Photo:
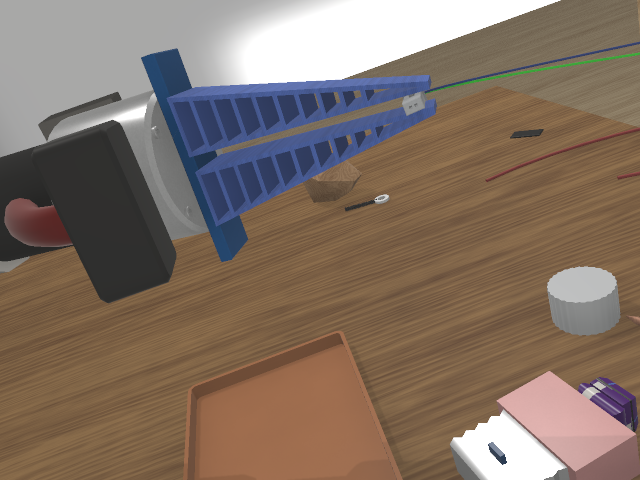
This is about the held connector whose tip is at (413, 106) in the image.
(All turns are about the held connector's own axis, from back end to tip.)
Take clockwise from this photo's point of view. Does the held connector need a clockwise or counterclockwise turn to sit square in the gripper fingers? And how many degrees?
clockwise, 8°
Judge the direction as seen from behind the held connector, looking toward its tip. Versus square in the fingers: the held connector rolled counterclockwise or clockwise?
clockwise
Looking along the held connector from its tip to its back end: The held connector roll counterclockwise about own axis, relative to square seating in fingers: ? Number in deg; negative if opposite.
+8
